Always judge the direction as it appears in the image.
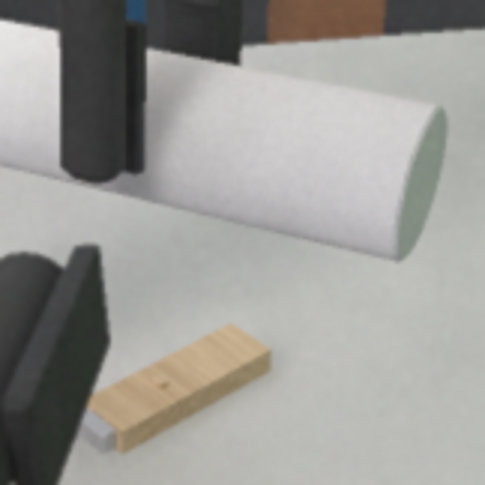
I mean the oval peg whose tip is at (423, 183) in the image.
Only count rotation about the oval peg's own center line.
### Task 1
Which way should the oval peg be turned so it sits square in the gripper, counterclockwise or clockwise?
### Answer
counterclockwise
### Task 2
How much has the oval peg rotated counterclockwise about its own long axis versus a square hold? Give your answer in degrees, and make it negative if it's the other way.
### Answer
-32
